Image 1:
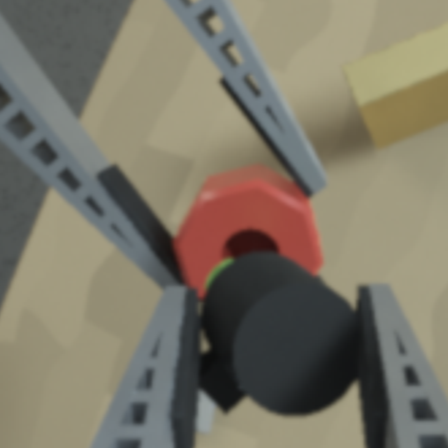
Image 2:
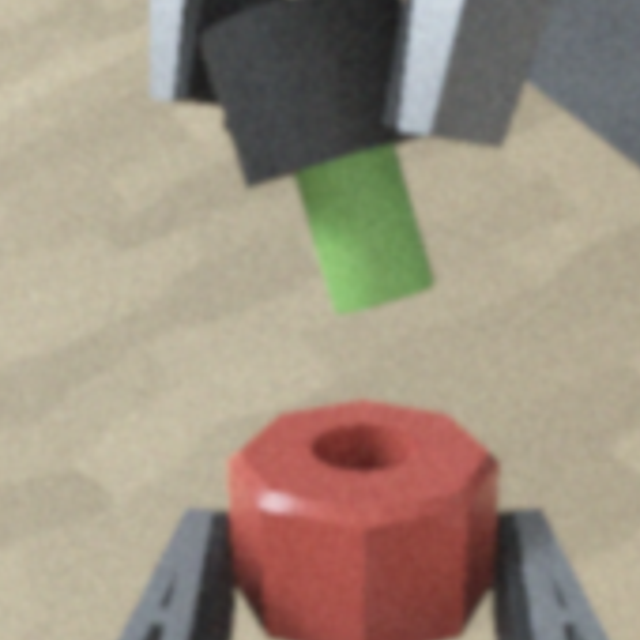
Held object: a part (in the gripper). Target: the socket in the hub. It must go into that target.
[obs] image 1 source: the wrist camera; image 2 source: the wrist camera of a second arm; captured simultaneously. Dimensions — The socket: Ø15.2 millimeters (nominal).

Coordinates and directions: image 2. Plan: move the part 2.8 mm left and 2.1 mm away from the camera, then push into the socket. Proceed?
Not yet. Swing the part's back end 16 degrees right and 14 degrees toward the camera, pivoting on its tip. Then make that move, and slide it straight in.

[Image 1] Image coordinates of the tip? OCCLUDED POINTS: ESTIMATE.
(232, 286)

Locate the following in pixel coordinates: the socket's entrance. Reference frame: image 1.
(250, 257)

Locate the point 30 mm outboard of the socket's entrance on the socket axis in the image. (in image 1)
(247, 297)

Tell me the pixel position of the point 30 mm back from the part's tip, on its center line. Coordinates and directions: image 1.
(282, 333)

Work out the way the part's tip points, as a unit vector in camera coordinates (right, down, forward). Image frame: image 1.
[-0.38, -0.34, 0.86]

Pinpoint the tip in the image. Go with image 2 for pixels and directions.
(385, 299)

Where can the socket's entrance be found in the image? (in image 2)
(363, 447)

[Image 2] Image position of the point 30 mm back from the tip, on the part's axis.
(320, 80)

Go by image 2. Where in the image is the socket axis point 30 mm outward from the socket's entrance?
(363, 241)

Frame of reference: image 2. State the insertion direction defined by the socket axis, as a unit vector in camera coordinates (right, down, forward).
[0.00, 0.84, 0.54]

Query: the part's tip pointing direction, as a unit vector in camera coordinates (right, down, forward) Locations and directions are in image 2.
[0.28, 0.91, 0.30]

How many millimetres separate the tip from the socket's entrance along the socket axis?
22.7 mm

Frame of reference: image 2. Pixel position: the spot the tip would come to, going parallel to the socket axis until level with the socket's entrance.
(384, 453)

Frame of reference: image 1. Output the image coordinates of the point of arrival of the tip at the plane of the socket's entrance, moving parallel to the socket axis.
(236, 257)
